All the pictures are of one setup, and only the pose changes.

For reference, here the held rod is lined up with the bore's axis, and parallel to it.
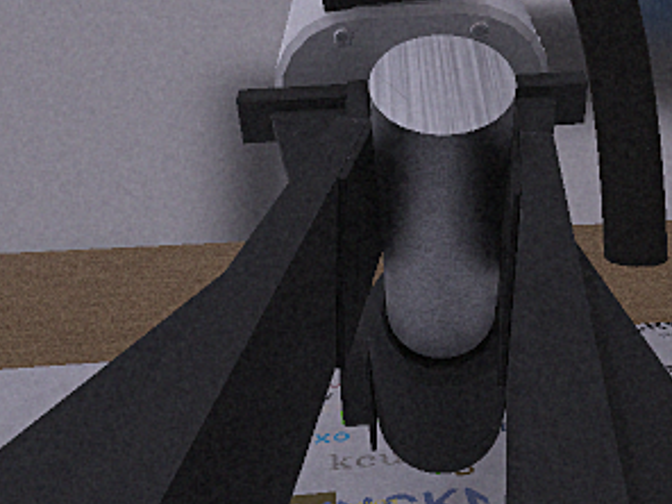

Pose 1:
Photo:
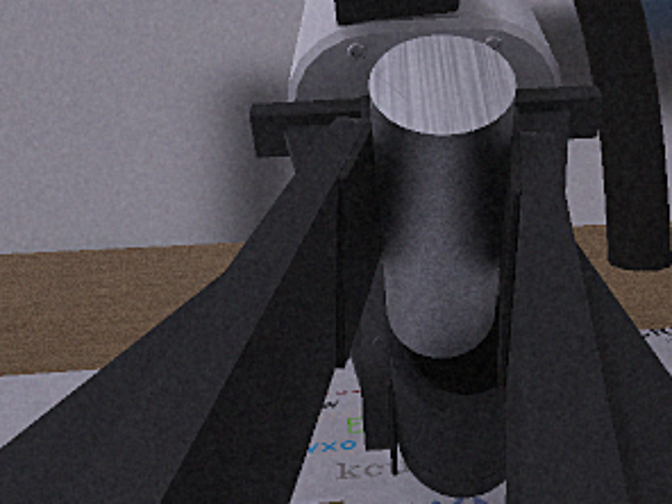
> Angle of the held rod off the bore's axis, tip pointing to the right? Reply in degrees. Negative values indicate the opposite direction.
0
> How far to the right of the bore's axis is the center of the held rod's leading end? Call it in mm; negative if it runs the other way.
-3
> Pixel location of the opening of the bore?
(464, 337)

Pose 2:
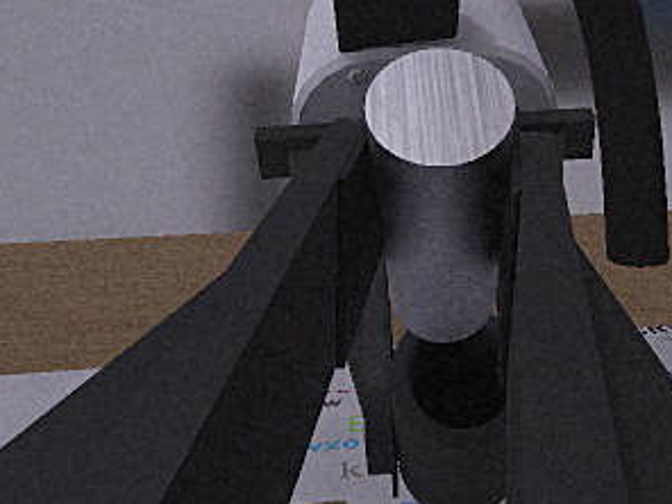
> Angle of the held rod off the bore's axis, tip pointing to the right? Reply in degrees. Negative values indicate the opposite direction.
0
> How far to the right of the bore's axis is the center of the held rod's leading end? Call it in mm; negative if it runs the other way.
-3
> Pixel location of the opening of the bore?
(461, 372)

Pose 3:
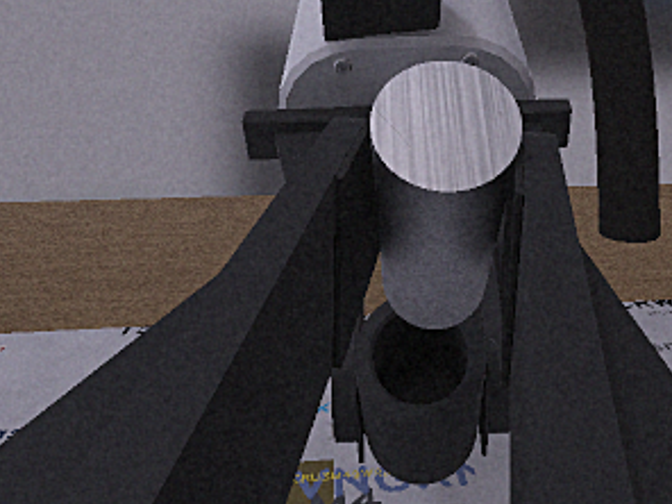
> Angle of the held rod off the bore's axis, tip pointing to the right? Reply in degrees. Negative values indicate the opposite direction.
-1
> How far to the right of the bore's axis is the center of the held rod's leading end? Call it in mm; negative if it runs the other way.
2
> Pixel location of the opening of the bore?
(420, 352)

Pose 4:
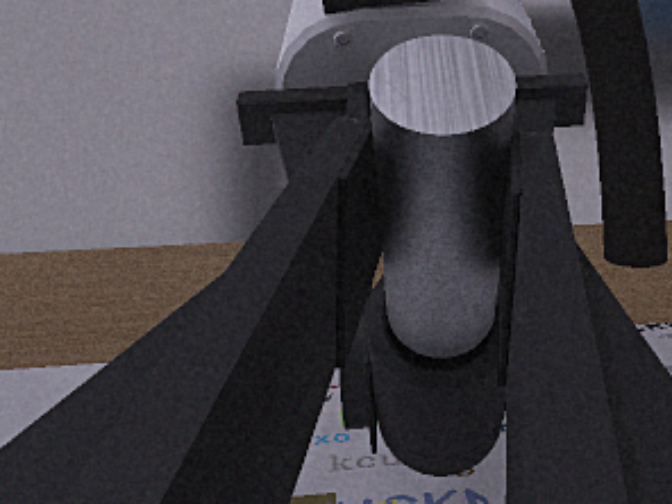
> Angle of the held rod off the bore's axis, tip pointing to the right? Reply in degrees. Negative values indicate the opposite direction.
0
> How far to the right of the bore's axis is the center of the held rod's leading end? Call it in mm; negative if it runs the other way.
0
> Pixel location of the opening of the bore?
(440, 314)

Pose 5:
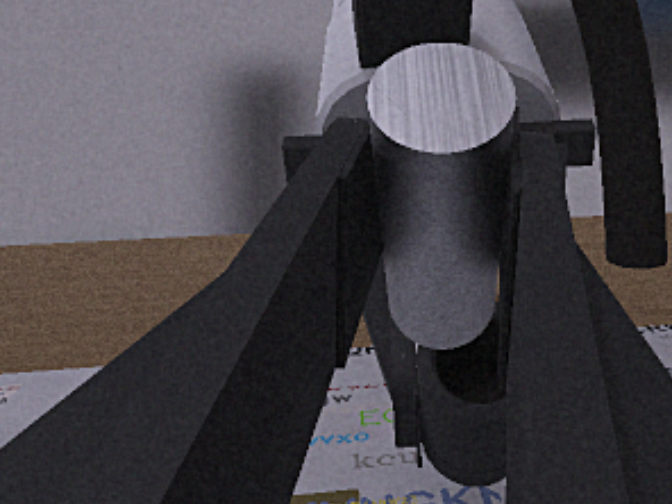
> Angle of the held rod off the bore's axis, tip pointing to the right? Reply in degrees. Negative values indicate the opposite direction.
0
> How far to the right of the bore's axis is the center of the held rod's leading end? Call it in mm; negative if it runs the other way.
-6
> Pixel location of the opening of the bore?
(478, 355)
